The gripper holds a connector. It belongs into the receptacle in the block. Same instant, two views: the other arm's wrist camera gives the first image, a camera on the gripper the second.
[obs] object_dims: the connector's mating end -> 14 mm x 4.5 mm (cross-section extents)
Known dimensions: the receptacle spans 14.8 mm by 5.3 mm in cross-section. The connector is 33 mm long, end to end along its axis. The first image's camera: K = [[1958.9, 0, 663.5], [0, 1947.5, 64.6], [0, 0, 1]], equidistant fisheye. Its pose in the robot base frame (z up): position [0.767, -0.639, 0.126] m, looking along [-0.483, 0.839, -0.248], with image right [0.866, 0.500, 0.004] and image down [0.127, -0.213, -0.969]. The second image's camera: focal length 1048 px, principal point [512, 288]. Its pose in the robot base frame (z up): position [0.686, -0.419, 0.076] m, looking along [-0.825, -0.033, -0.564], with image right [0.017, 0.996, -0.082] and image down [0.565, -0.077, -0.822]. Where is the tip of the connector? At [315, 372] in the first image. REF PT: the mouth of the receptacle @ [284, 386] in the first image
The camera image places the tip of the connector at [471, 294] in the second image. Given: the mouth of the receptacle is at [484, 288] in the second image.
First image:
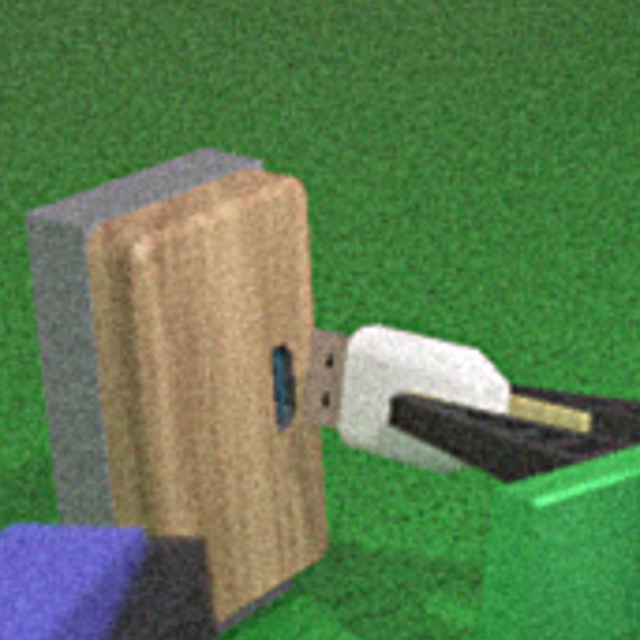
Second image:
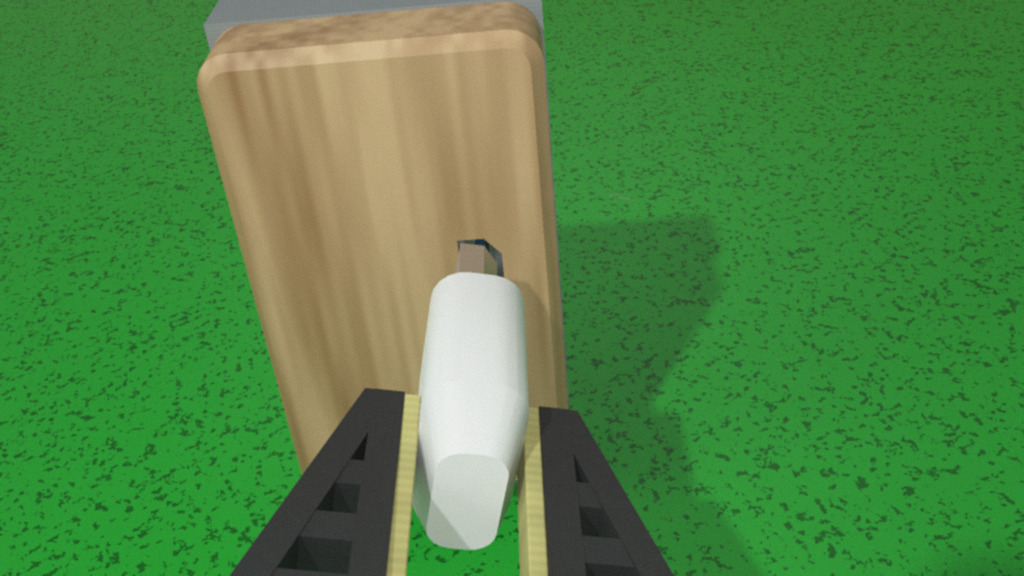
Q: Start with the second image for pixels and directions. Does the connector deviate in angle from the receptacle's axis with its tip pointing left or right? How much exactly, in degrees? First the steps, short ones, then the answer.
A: Tip at [471, 294]
30 mm back along its center line: [467, 476]
If it were straight, that would be at [467, 476]
The difference has a component of 0.0 px left
At about 10.67 px/mm, that's 0.0 / 10.67 = 0.0 mm
Its rear end leans asin(0.0 / 30) = 0° that way
=> 0°
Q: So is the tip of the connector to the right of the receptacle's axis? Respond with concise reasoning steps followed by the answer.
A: Tip at [471, 294], receptacle at [484, 288]
Gap along the axis ≈ 7.6 mm
Pushed straight in, it lands at [472, 259]
Its miss has a component of 12.1 px left
Scale that way ≈ 8.03 px/mm
Offset = 12.1 / 8.03 = 1.5 mm
=> No
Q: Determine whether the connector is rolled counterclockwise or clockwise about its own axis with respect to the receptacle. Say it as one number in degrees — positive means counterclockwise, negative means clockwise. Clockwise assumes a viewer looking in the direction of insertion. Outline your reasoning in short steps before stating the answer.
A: Across its tip, its midline runs from [452, 292] to [490, 296]
Matched to the receptacle, that would run from [452, 295] to [491, 292]
So it's rolled about 14° clockwise
=> -14
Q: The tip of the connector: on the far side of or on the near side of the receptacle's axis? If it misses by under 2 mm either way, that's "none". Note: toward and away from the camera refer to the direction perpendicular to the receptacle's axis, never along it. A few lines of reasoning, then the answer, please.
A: The second image: tip at [471, 294], receptacle at [484, 288]
The first image: tip at [315, 372], receptacle at [284, 386]
Let g be the gap along the axis, d the offset away from the second image's camera, and s the offset to the right in the second image
s ≈ -1.5 mm
In the second image it looks 0.7 mm out along the axis: 0.57 g + 0.82 d + 0.01 s = 0.7
In the first image it looks -3.4 mm across the axis (down is positive): 0.92 d - 0.4 s = -3.4
Solving: g = 7.5 mm, d = -4.3 mm
=> Near side
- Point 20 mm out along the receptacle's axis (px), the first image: [384, 415]
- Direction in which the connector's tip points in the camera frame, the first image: [-0.87, -0.13, 0.48]
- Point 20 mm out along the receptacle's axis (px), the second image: [483, 391]
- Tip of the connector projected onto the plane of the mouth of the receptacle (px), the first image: [278, 362]
